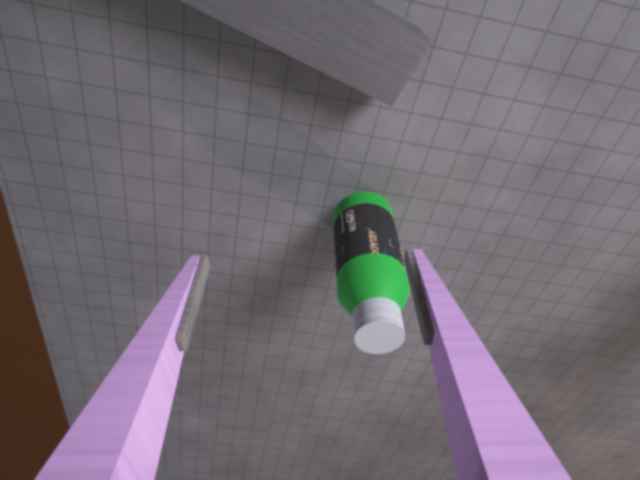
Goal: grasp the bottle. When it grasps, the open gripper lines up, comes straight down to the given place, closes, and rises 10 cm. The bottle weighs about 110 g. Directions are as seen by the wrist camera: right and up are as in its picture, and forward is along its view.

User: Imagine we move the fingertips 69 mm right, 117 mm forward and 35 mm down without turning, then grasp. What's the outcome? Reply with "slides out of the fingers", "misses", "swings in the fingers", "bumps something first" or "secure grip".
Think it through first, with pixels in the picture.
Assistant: Open fingertips: [375, 311] and [483, 308]
Their height above the table: 95 mm
Way in: a finger hits the bottle at [376, 335].
Answer: bumps something first
